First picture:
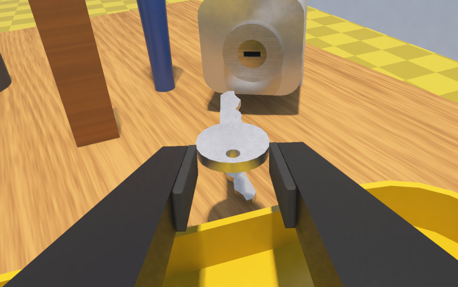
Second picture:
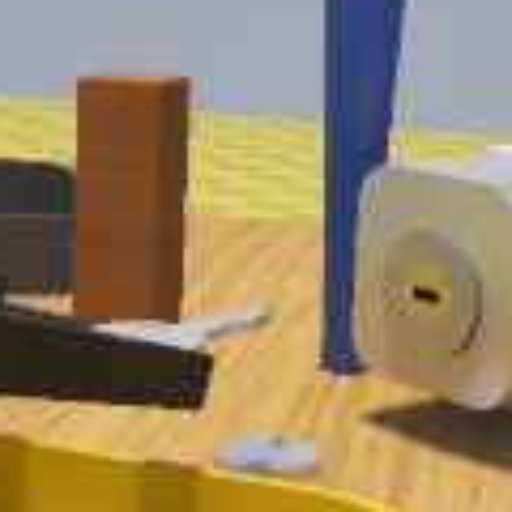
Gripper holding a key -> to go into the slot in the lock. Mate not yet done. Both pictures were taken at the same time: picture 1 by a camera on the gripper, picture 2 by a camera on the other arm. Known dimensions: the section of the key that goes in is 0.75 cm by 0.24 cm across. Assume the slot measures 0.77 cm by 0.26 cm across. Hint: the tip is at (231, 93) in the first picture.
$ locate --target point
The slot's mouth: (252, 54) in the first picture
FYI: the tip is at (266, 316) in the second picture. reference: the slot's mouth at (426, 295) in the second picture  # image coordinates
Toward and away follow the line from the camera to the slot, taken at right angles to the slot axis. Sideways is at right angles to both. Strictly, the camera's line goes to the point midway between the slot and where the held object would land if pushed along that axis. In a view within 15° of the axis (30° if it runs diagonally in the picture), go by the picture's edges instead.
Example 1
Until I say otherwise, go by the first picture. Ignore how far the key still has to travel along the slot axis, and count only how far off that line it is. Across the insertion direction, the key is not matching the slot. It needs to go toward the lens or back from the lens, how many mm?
Toward the lens, 1 mm.
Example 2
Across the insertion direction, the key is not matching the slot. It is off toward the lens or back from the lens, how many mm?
Back from the lens, 1 mm.
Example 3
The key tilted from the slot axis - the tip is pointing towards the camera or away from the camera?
away
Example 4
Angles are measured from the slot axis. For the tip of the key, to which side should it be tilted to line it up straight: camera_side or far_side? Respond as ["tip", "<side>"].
["tip", "camera_side"]
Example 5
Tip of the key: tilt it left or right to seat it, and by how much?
Right by 11°
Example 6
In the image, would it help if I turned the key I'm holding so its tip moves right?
Yes
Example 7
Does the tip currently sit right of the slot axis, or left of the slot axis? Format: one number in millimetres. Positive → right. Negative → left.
-2
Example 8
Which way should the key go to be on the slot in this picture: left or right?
right
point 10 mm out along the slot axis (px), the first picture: (248, 62)
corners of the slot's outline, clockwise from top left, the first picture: (243, 51), (260, 51), (260, 57), (243, 56)
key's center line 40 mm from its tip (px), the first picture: (233, 158)
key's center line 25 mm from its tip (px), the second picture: (178, 337)
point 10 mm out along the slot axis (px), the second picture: (391, 300)
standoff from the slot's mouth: 42 mm
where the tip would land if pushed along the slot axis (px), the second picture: (420, 293)
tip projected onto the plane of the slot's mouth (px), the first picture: (248, 54)
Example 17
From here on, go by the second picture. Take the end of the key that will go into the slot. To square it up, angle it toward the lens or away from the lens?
Toward the lens
